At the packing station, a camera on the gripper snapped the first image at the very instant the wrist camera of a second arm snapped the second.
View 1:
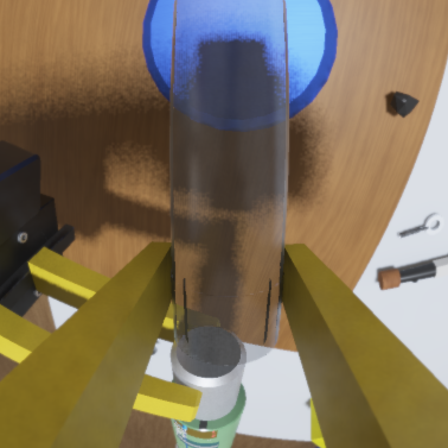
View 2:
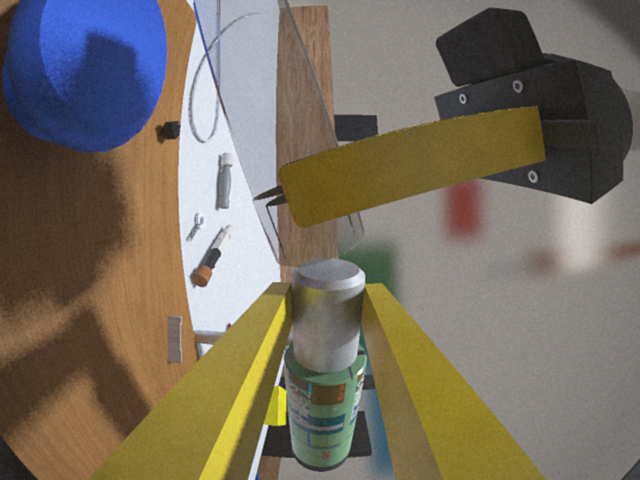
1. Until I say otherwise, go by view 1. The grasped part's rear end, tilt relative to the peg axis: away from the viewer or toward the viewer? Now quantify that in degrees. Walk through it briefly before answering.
If it were straight, the grasped part would be seen about 36° from end-on
It's seen about 55° from end-on
Its rear end leans 55 - 36 = 19° away from the viewer, so its leading end points toward the viewer
So: 19° away

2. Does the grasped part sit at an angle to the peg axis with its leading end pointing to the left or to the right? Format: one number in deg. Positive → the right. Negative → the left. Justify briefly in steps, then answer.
Leading end at [226, 333]
50 mm back along its center line: [229, 164]
If it were straight, that would be at [241, 183]
The difference has a component of 12.6 px to the left
At about 4.37 px/mm, that's 12.6 / 4.37 = 2.9 mm
Its rear end leans asin(2.9 / 50) = 3° that way, so its leading end points to the right
So: 3

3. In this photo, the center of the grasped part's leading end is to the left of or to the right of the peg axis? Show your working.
Leading end at [226, 333], peg at [208, 350]
Gap along the axis ≈ 6.9 mm
Pushed straight on, it lands at [224, 345]
Its miss has a component of 15.5 px to the right
Scale that way ≈ 3.2 px/mm
Offset = 15.5 / 3.2 = 4.8 mm
So: right

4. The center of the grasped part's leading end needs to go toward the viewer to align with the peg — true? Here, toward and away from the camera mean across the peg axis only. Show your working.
View 1: leading end at [226, 333], peg at [208, 350]
View 2: leading end at [319, 243], peg at [328, 268]
Let g be the gap along the axis, d the offset away from view 1's camera, and s the offset to the right in view 1
s ≈ 4.9 mm
In view 1 it looks 5.7 mm out along the axis: 0.53 g + 0.85 d - 0.04 s = 5.7
In view 2 it looks 8.1 mm out along the axis: 0.93 g - 0.05 d + 0.36 s = 8.1
Solving: g = 7.0 mm, d = 2.6 mm
So: yes

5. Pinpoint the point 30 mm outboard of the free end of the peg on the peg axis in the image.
[211, 286]

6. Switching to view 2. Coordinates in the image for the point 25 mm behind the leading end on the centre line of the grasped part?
[295, 171]

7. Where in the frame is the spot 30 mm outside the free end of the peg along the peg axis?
[331, 173]

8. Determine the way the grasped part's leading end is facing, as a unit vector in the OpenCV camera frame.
[0.30, 0.90, 0.33]

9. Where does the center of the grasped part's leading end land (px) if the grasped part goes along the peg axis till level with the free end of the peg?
[319, 263]

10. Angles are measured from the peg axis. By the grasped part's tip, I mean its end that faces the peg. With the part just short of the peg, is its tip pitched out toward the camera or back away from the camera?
Back away from the camera

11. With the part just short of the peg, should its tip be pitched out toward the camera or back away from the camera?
Out toward the camera
